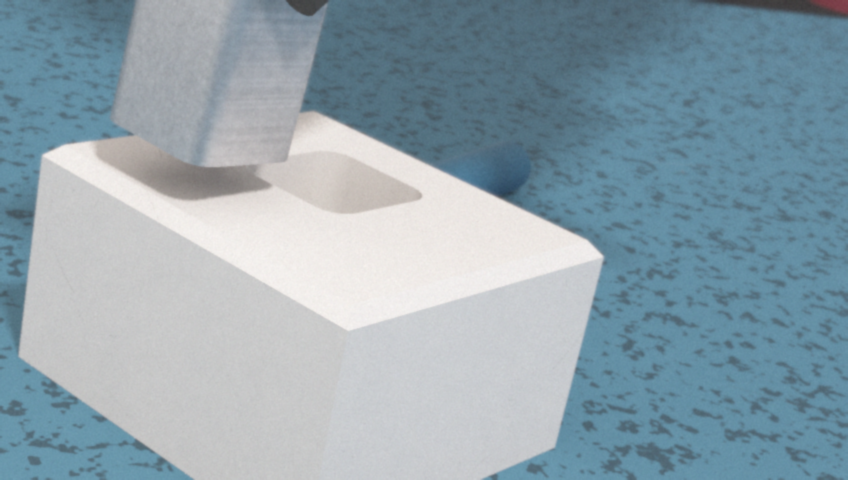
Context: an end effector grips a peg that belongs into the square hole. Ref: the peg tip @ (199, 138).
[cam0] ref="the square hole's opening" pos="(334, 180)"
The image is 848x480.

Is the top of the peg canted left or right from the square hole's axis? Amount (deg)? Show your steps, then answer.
Tip at (199, 138)
10 mm back along its center line: (218, 57)
If it were straight, that would be at (212, 57)
The difference has a component of 6.6 px right
At about 8.74 px/mm, that's 6.6 / 8.74 = 0.8 mm
Its top leans asin(0.8 / 10) = 5° that way, so its tip points left
So: 5° right

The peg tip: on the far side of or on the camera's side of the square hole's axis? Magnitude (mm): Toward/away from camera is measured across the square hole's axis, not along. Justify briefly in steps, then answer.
Tip at (199, 138), square hole at (334, 180)
Gap along the axis ≈ 5.6 mm
Pushed straight in, it lands at (192, 182)
Its miss has a component of 25.8 px towards the camera
Scale that way ≈ 2.8 px/mm
Offset = 25.8 / 2.8 = 9.2 mm
So: 9.2 mm to the camera's side

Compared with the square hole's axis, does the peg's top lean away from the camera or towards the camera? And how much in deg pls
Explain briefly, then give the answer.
Tip at (199, 138)
10 mm back along its center line: (218, 57)
If it were straight, that would be at (212, 57)
The difference has a component of 1.1 px away from the camera
At about 2.41 px/mm, that's 1.1 / 2.41 = 0.5 mm
Its top leans asin(0.5 / 10) = 3° that way, so its tip points towards the camera
So: 3° away
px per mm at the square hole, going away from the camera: 2.7
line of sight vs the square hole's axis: 71°
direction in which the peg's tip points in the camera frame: [-0.27, 0.91, 0.31]
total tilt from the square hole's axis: 5°
